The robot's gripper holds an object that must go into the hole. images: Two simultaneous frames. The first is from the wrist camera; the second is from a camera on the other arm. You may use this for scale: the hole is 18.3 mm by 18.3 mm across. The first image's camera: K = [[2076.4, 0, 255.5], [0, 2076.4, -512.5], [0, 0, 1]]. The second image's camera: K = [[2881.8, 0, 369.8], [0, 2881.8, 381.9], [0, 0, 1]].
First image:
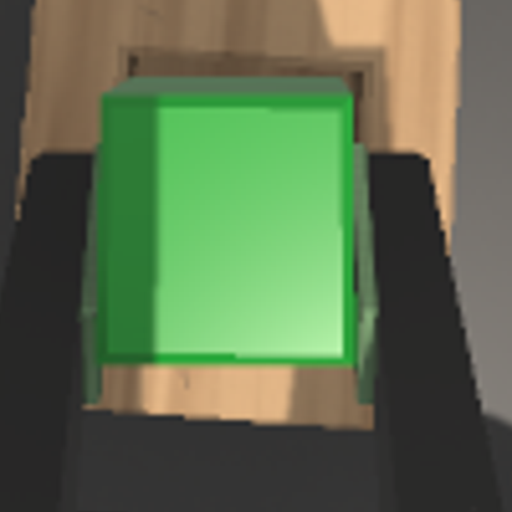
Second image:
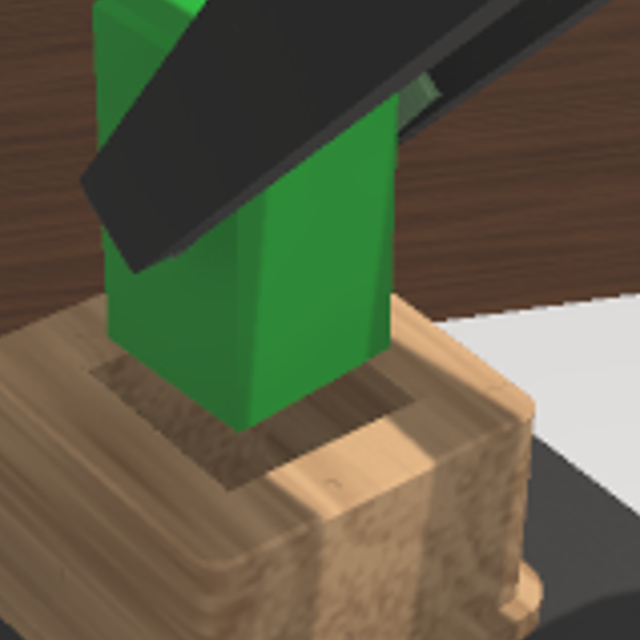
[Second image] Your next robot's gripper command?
Twist the object 4 degrees clockwise, as seen from its back end. Then guide it straight in.
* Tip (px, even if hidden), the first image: (237, 182)
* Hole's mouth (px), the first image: (237, 187)
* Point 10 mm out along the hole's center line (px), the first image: (237, 200)
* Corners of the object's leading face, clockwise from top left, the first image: (145, 85), (330, 86), (331, 282), (142, 281)
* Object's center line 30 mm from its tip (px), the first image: (226, 226)
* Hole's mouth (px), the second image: (252, 378)
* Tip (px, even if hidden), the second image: (248, 350)
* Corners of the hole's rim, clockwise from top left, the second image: (89, 362), (273, 281), (417, 393), (230, 483)
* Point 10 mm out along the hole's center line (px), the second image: (254, 274)
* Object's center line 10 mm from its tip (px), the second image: (247, 246)
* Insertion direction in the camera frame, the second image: [-0.04, 0.79, 0.62]
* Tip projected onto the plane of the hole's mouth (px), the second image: (248, 374)
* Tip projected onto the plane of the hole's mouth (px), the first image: (237, 180)
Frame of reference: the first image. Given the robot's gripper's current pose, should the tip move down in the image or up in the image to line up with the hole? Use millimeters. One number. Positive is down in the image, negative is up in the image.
0.5
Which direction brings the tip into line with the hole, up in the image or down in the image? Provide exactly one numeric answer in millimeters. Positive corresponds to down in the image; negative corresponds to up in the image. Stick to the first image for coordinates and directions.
0.5
